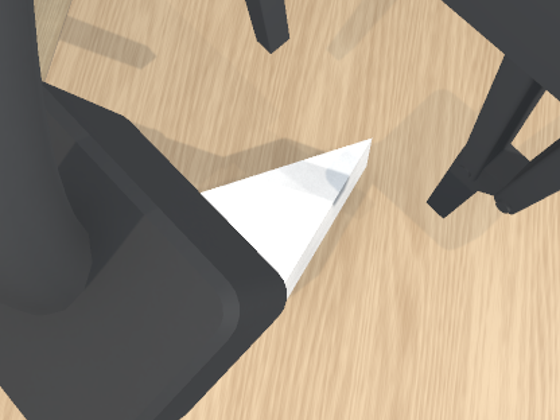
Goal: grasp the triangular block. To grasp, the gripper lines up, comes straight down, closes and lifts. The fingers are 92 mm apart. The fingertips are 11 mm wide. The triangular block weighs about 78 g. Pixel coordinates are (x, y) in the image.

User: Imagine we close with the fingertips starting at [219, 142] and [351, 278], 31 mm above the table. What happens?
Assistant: It's held firmly, and lifts cleanly.
